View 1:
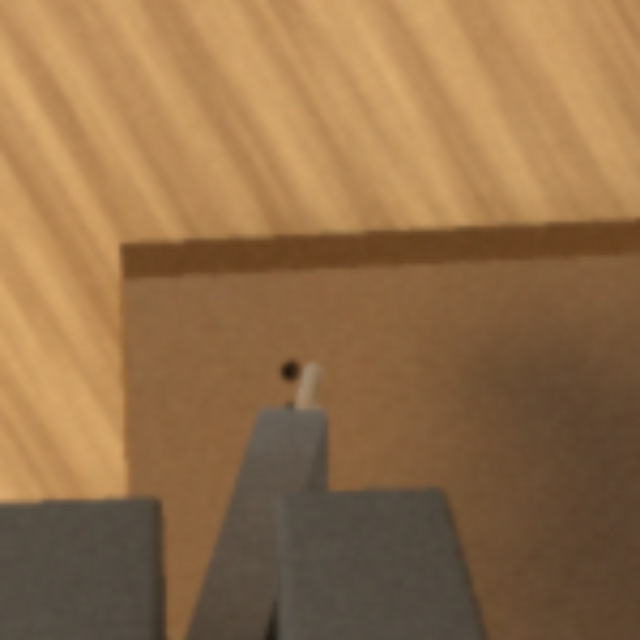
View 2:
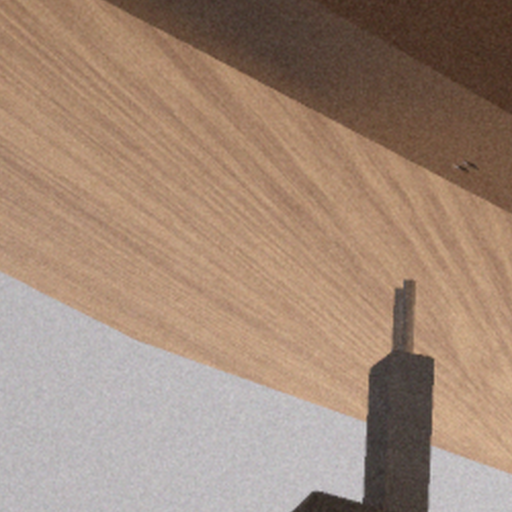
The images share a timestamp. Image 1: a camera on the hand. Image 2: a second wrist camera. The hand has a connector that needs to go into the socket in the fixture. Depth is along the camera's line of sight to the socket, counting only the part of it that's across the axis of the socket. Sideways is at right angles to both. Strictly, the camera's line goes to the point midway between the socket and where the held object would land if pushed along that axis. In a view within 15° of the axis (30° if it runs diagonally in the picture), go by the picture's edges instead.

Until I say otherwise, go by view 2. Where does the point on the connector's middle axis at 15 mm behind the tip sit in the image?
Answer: (397, 453)
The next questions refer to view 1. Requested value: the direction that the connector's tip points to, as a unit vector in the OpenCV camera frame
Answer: [0.14, -0.33, 0.94]
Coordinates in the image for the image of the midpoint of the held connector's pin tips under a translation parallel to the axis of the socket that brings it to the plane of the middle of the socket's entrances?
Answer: (293, 340)
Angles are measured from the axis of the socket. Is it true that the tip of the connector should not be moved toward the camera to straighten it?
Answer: Yes
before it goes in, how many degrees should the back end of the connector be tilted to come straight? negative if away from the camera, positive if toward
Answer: +8.2°
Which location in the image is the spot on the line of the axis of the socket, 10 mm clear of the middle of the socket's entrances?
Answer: (311, 442)
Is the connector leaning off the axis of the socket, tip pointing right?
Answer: yes
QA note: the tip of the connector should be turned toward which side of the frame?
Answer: Left
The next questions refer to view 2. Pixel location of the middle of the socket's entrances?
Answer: (466, 166)
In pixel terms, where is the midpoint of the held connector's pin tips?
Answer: (405, 285)
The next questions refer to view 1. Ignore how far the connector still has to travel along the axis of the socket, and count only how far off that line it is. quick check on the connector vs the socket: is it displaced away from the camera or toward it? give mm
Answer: toward the camera, 3 mm
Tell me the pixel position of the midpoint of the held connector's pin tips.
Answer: (314, 391)
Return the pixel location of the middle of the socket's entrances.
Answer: (292, 392)
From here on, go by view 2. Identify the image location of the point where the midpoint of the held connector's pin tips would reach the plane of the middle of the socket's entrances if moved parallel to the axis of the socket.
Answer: (453, 170)
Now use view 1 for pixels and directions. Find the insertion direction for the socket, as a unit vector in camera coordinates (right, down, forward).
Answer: [-0.12, -0.09, 0.99]
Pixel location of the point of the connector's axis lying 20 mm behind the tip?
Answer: (253, 602)
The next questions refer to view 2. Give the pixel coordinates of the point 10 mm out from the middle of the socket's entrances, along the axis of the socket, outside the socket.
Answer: (421, 271)
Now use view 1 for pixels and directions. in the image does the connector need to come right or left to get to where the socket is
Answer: left
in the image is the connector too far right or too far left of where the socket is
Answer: too far right
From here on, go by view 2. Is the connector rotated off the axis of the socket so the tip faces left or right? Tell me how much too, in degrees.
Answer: left, 17.4 deg
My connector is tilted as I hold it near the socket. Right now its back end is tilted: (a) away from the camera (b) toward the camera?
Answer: b
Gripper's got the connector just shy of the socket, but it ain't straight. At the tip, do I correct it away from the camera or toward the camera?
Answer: Toward
